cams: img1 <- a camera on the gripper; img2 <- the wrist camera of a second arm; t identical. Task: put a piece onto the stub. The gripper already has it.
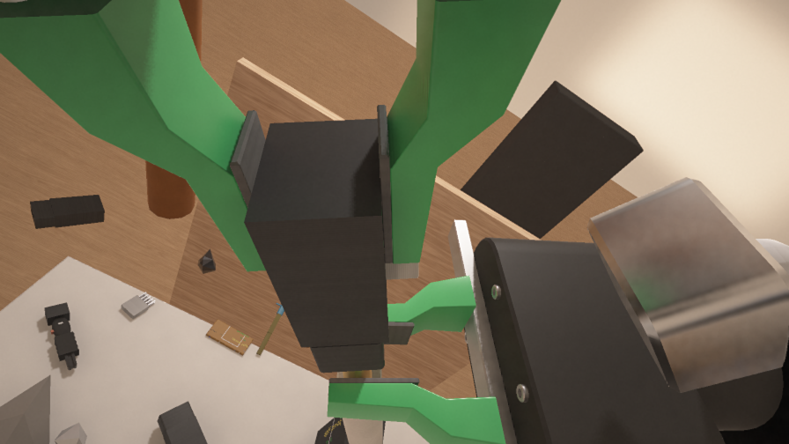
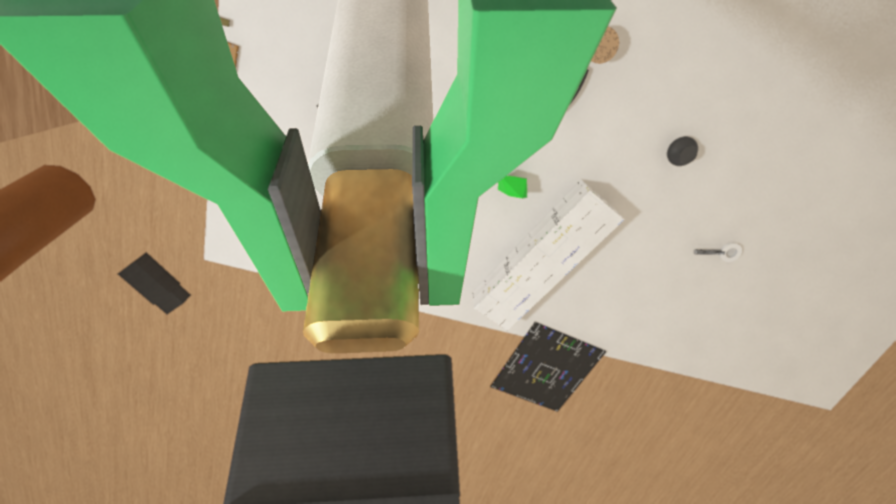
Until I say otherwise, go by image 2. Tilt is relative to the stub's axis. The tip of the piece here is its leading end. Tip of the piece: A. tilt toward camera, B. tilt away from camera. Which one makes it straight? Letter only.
B

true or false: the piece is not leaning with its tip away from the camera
true
